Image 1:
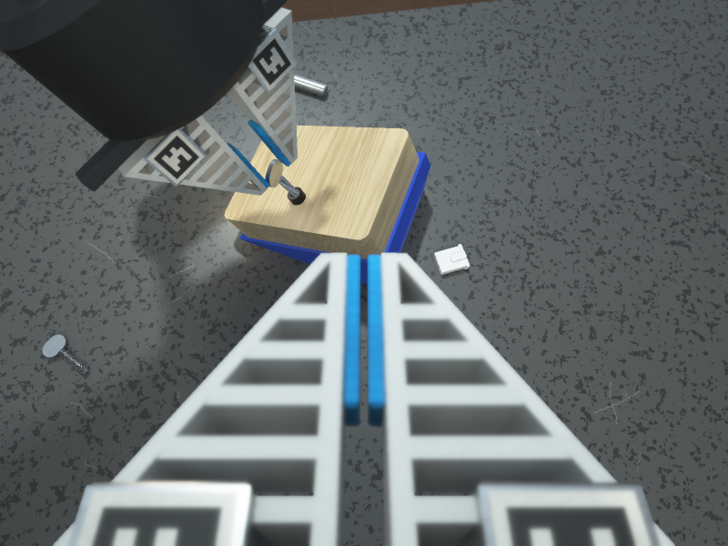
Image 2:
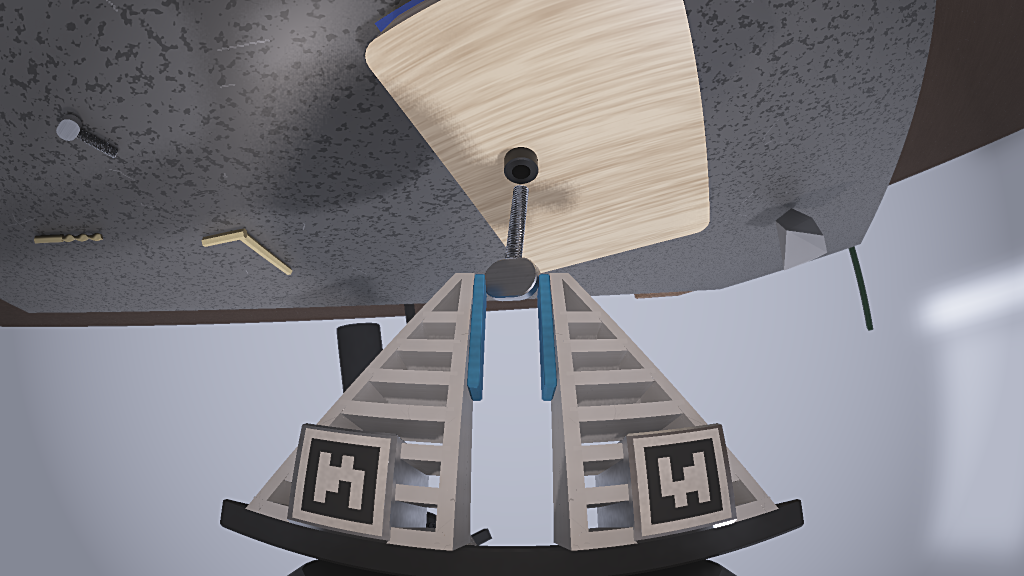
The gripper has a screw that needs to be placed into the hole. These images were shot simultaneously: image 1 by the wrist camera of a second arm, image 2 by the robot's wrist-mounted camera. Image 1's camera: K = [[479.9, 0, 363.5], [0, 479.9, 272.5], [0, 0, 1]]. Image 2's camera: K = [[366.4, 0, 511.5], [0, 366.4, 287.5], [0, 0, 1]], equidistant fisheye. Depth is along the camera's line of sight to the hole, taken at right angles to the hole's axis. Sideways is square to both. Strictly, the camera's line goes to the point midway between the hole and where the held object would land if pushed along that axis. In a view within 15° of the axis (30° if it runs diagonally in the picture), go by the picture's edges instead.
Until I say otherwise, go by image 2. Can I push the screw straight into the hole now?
No. Tilt the screw's rear end 6 degrees right and 13 degrees closer to the camera, pivoting on its tip. Shift the screw 3.5 mm closer to the camera. Then slide it straight in.
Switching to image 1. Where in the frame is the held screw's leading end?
[295, 193]
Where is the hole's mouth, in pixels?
[294, 193]
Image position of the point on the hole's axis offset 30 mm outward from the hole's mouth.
[263, 157]
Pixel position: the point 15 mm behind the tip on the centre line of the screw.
[283, 181]
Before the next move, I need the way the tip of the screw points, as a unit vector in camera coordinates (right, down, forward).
[0.28, 0.23, 0.93]
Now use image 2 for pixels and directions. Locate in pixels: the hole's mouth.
[521, 172]
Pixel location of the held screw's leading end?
[521, 188]
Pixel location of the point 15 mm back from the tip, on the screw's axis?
[515, 241]
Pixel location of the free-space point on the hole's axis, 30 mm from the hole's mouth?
[523, 268]
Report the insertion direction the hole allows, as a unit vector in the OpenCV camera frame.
[0.00, -0.83, 0.55]
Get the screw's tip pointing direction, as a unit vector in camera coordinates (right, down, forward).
[0.10, -0.93, 0.34]
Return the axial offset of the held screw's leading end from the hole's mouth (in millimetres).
2.5
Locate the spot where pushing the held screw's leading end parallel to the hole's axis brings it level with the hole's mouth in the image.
[521, 182]
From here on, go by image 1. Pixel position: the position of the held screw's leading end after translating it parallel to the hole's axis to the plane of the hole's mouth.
[297, 196]
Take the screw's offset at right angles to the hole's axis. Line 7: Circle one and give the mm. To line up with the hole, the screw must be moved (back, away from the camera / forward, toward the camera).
Back, away from the camera, 3.5 mm
